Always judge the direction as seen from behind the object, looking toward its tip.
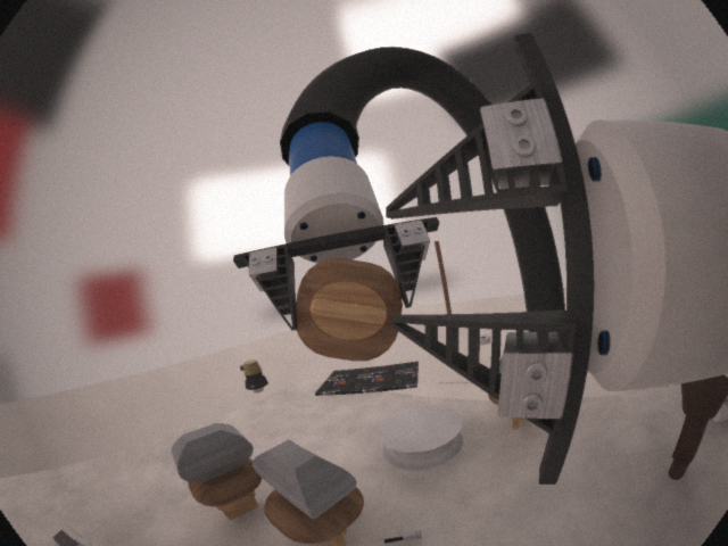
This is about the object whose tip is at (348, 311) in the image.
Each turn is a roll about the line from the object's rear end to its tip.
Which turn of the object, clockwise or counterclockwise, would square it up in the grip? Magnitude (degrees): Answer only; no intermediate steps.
20° clockwise
